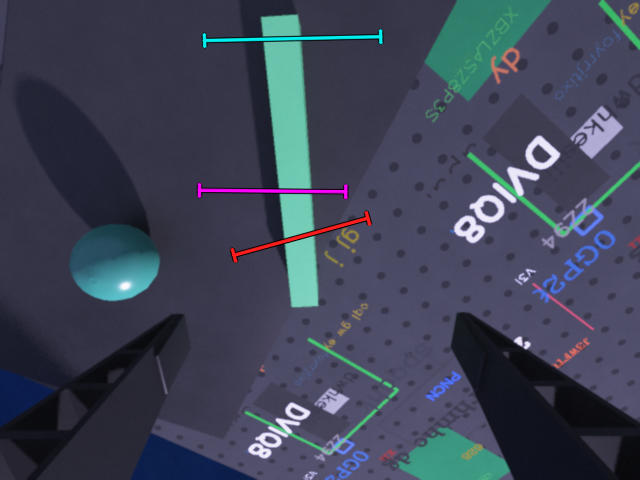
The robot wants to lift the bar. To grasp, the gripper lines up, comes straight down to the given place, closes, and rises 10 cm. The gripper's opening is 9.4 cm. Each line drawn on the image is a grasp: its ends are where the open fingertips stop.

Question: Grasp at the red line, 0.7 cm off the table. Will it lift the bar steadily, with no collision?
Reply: Yes.
